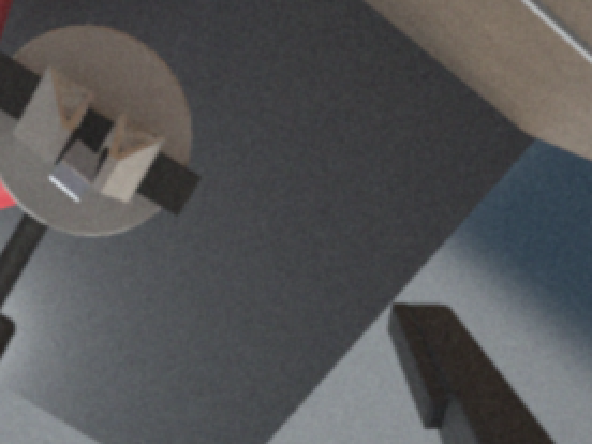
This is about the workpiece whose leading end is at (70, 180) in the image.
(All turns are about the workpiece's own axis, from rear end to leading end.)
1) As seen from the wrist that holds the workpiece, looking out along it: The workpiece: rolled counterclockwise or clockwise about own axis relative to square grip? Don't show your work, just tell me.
counterclockwise
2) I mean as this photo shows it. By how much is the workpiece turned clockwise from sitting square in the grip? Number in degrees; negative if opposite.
9.3
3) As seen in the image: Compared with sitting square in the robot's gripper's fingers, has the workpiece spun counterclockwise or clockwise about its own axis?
clockwise
